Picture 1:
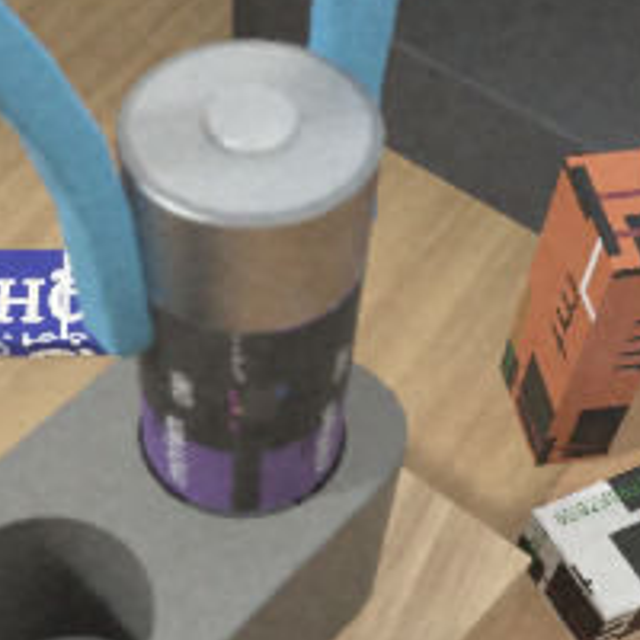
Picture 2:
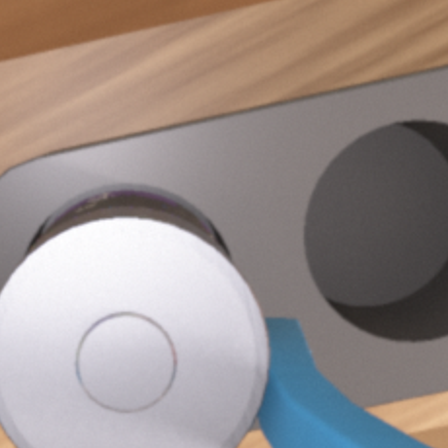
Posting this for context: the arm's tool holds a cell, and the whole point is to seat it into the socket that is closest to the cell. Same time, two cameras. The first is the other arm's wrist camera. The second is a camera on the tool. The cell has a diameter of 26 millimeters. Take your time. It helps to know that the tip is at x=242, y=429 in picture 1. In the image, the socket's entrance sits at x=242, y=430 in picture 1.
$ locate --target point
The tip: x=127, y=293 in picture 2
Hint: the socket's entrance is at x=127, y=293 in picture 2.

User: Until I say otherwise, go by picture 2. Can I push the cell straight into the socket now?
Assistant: Yes. It's lined up and straight, so push it straight in.
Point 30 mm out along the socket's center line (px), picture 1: x=246, y=271
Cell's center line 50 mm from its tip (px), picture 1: x=250, y=125
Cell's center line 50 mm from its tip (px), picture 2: x=126, y=361
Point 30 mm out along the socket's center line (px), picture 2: x=126, y=328
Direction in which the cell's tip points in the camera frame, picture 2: [0.03, -0.18, 0.98]
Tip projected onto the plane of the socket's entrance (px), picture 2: x=127, y=293
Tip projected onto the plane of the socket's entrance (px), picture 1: x=242, y=430
